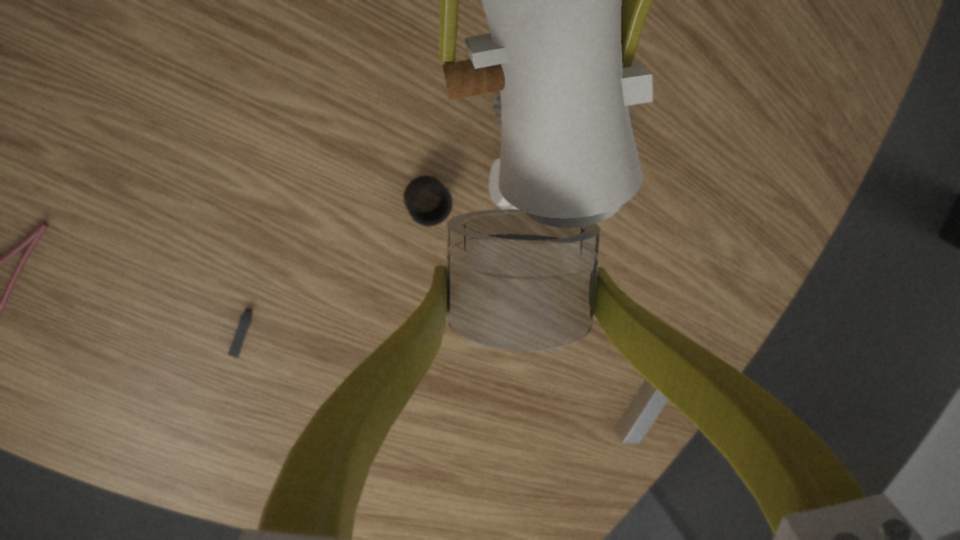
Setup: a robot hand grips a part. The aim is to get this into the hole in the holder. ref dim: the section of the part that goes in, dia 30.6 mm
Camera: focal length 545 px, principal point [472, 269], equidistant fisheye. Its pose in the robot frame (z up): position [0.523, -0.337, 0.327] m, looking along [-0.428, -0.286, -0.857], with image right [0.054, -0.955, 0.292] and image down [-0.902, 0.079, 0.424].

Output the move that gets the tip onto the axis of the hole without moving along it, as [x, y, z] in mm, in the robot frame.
[0.6, 16.0, 4.0]

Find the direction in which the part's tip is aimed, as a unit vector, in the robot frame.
[-0.94, -0.28, -0.18]

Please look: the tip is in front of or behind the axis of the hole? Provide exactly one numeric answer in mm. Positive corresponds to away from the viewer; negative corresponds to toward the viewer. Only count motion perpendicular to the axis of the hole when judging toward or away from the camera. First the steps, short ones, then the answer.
Tip at [571, 196], hole at [523, 224]
Gap along the axis ≈ 6.2 mm
Pushed straight in, it lands at [570, 218]
Its miss has a component of 8.3 px away from the viewer
Scale that way ≈ 0.79 px/mm
Offset = 8.3 / 0.79 = 10.5 mm
So: 10.5

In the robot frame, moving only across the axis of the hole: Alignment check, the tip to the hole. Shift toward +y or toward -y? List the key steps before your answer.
Move to the right ≈ -12.6 mm, along [0.06, -0.90, 0.43]
Move away from the viewer ≈ -10.5 mm, along [-0.13, -0.43, -0.89]
y: -12.6 × -0.9 + -10.5 × -0.43 = 15.9 mm
So: +y

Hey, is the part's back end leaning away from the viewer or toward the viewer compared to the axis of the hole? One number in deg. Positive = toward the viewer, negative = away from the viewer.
24

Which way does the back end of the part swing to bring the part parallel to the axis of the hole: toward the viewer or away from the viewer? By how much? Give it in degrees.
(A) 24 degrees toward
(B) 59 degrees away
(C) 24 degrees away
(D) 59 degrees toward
C

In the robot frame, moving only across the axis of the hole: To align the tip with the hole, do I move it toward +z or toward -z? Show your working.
Move to the right ≈ -12.6 mm, along [0.06, -0.90, 0.43]
Move away from the viewer ≈ -10.5 mm, along [-0.13, -0.43, -0.89]
z: -12.6 × 0.43 + -10.5 × -0.89 = 3.9 mm
So: +z

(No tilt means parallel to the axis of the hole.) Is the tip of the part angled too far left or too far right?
Too far right

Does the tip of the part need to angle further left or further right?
Further left

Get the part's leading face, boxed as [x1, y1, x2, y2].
[520, 169, 623, 227]

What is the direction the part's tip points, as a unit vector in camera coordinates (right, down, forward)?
[0.17, 0.75, 0.64]

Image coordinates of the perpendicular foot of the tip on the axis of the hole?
[524, 201]
